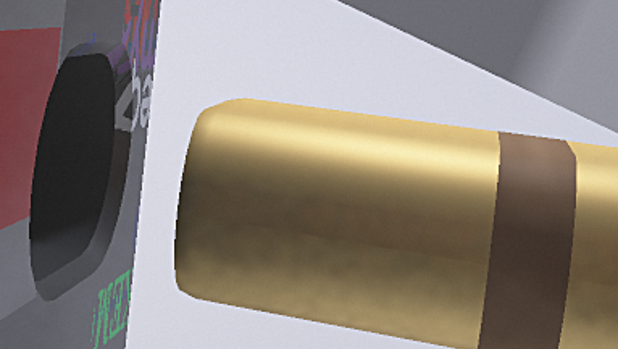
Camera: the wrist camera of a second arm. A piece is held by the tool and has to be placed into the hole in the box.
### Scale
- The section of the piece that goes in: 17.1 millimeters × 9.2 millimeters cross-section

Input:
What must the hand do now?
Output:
It's lined up and straight, so slide it straight in.

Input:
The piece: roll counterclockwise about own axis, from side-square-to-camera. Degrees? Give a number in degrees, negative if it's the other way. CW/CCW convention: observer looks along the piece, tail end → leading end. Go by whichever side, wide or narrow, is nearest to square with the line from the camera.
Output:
8
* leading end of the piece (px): (206,190)
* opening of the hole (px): (87,164)
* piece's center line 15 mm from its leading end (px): (535,243)
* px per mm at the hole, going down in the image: 19.2
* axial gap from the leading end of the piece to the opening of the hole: 6.2 mm
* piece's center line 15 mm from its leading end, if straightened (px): (535,241)
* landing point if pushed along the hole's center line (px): (86,171)
